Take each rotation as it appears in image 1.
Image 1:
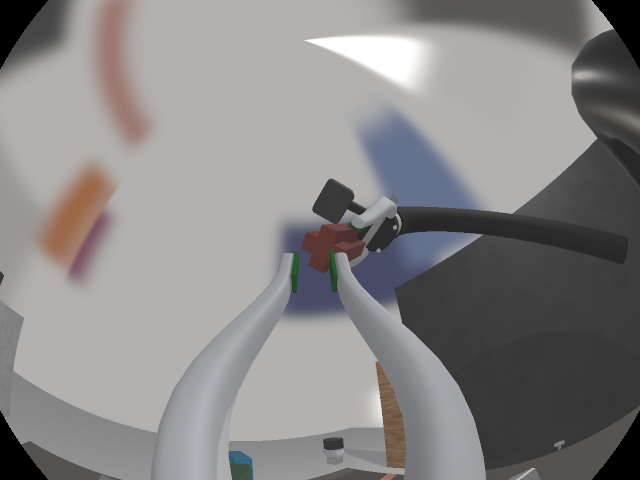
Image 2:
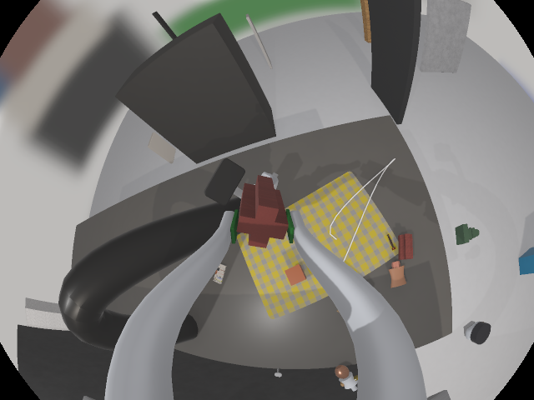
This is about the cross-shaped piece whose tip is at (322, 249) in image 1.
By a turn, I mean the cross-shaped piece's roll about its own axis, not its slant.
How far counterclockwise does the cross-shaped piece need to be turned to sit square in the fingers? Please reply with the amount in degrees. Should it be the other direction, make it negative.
-14
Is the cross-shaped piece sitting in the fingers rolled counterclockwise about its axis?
Yes
